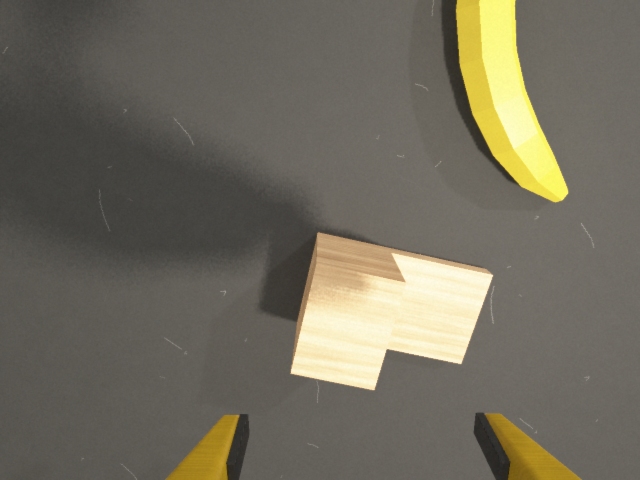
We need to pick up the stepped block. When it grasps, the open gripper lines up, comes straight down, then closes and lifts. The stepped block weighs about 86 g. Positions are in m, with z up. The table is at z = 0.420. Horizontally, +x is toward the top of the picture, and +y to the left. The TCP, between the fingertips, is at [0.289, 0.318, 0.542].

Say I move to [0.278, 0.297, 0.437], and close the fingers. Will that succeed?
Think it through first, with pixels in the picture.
Open fingertips: [322, 303] and [444, 302]
Their height above the table: 0.017 m
Way in: a finger hits the stepped block at [318, 341].
Answer: No.

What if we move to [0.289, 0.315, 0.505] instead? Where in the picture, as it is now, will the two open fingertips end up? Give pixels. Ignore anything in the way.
[274, 354] and [448, 353]
